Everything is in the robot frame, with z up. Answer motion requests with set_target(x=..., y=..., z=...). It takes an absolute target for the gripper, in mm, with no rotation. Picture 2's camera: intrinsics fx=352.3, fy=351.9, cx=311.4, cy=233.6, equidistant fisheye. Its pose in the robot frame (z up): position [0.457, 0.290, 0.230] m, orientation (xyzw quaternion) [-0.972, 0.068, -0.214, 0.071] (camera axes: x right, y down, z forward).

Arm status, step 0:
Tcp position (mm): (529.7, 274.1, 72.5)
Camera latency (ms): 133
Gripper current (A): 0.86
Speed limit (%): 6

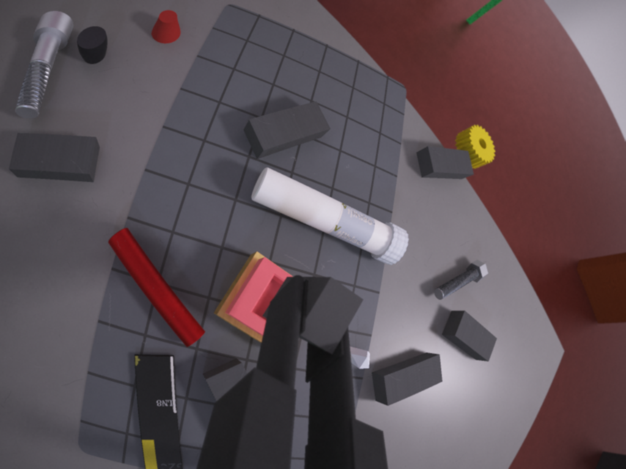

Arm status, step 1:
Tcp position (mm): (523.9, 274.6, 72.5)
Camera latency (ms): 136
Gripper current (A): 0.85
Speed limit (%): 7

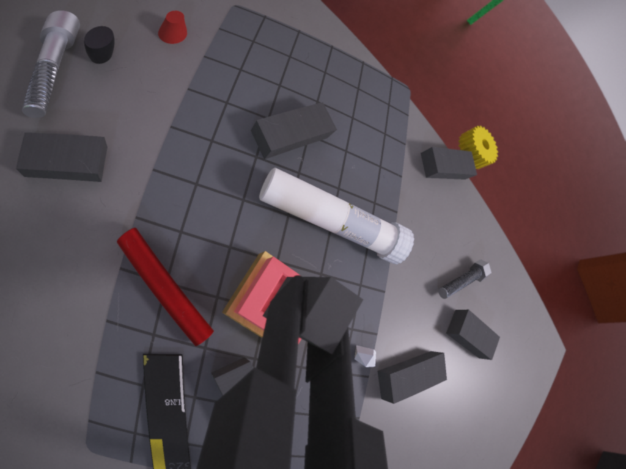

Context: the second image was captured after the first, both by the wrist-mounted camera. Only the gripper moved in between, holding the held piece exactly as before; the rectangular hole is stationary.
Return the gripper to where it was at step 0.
set_target(x=529.7, y=274.1, z=72.5)
